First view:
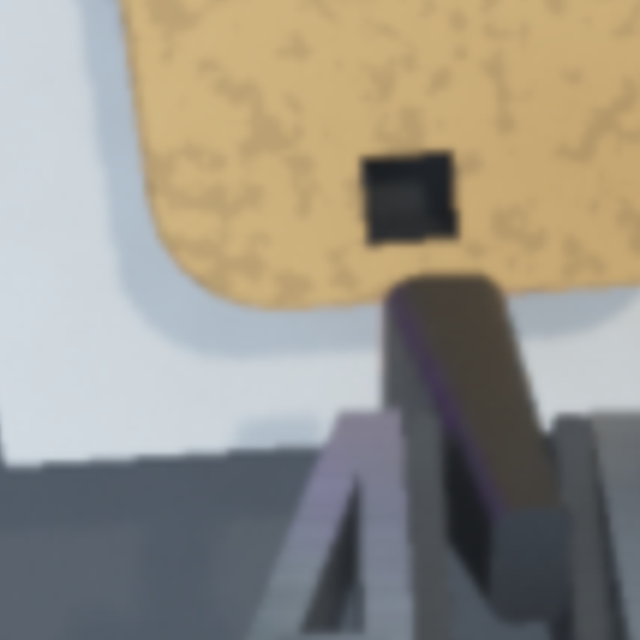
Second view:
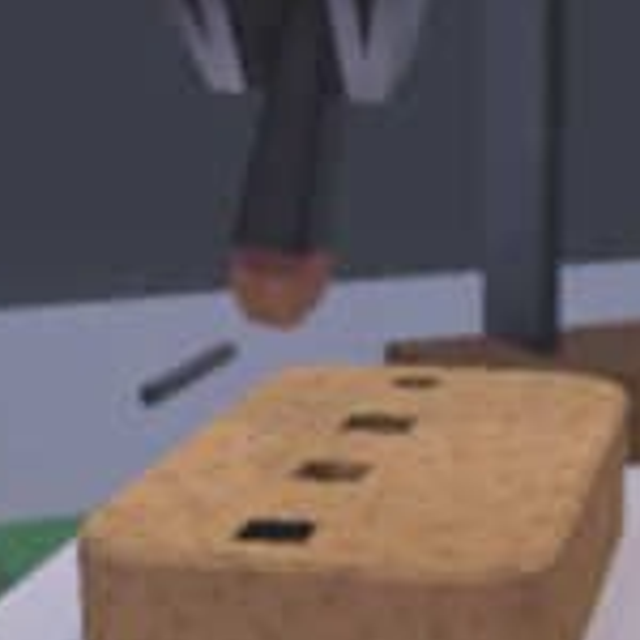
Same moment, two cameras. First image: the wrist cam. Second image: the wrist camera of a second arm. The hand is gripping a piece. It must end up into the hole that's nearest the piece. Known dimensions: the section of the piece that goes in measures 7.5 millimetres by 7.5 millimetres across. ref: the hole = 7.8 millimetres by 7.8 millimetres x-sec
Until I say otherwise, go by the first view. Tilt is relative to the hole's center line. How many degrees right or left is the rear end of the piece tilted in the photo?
8° right.
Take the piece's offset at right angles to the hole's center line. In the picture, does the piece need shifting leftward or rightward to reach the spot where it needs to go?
It needs shifting leftward.
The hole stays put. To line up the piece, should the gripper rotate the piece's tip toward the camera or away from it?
Rotate the tip 2° toward the camera.
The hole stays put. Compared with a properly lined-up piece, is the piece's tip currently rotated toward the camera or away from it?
The tip is rotated 2° away from the camera.
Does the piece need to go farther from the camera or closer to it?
Closer to the camera, by 2 mm.
